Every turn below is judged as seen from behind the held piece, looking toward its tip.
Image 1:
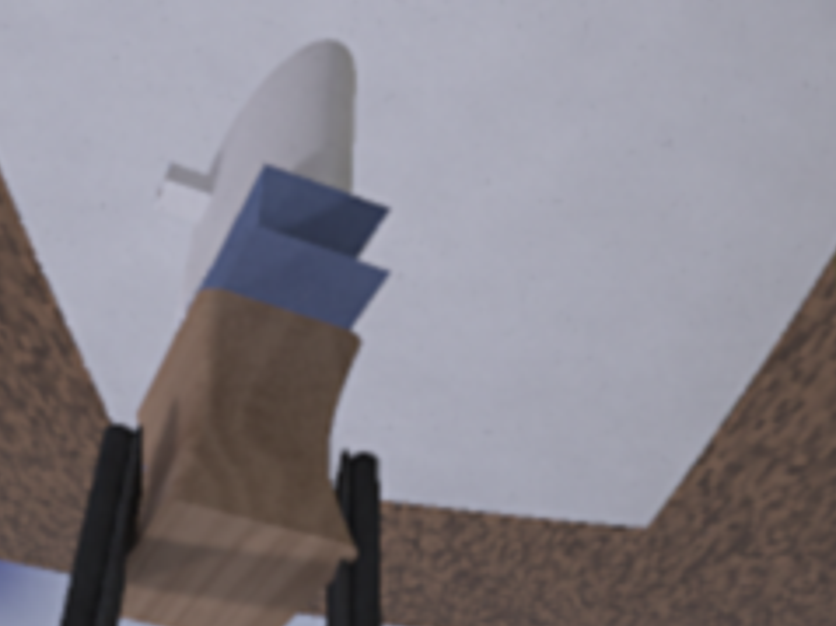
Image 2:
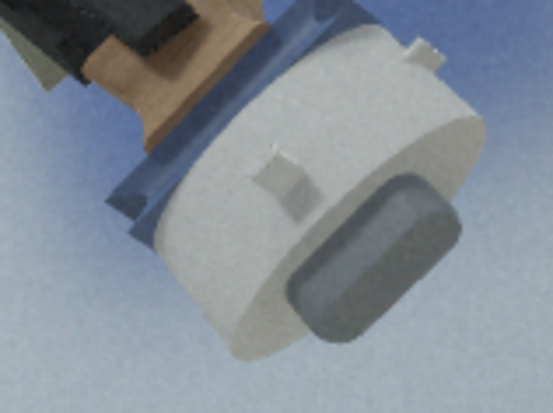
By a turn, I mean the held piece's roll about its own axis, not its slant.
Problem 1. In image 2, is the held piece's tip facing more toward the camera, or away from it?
toward
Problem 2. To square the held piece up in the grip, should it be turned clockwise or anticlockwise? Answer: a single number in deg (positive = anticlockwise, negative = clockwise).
+16.3
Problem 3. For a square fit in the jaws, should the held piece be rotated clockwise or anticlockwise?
anticlockwise
